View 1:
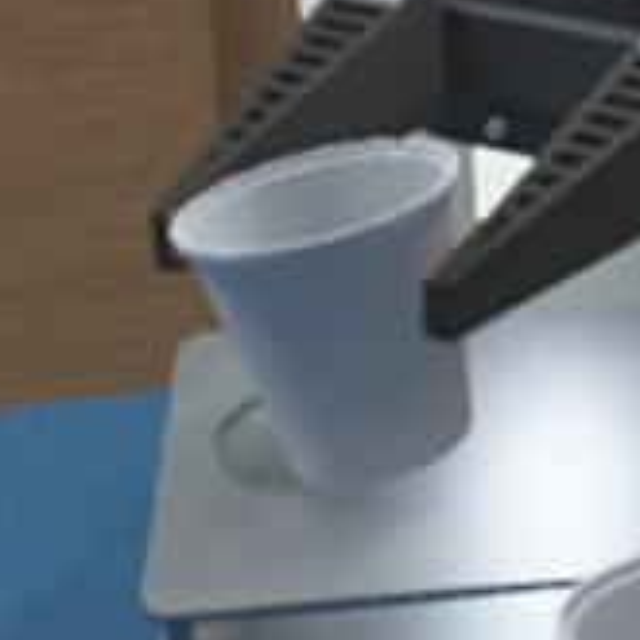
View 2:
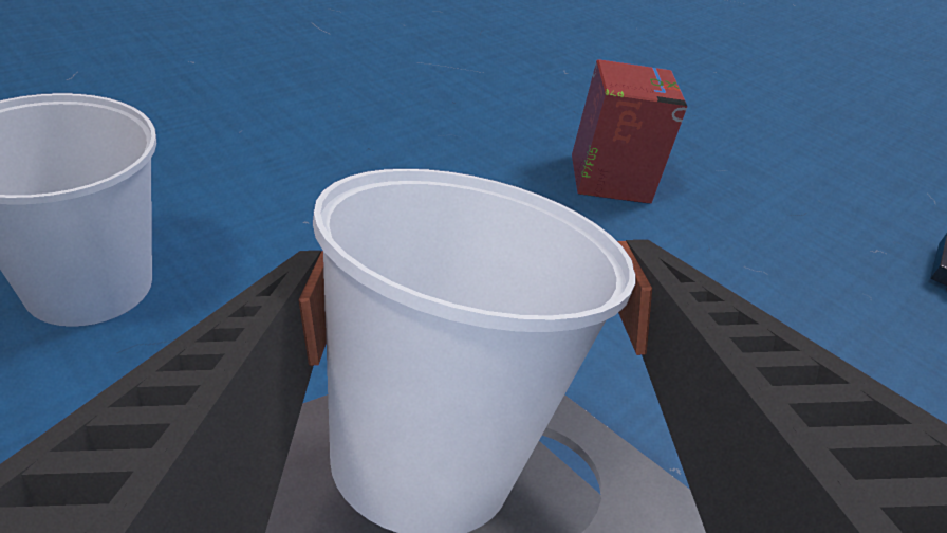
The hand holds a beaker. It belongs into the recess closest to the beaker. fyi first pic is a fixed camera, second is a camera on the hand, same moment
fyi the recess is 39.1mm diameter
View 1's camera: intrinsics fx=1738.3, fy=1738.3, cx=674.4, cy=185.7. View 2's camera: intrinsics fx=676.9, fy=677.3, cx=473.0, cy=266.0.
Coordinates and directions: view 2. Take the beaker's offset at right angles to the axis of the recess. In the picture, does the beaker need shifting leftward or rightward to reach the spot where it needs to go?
It needs shifting rightward.

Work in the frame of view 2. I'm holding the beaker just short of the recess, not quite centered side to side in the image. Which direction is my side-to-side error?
Leftward.

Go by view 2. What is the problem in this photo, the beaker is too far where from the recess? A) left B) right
A

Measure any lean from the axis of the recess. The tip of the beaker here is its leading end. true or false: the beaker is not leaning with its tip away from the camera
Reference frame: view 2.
false

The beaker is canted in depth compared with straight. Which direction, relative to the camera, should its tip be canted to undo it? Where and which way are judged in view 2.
Toward the camera

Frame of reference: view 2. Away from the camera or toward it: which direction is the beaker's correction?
Toward the camera.

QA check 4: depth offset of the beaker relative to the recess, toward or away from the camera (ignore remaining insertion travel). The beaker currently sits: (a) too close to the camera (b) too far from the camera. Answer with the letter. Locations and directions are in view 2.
b

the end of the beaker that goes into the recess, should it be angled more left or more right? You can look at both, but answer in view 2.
right

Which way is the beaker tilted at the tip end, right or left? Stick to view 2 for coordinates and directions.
Left
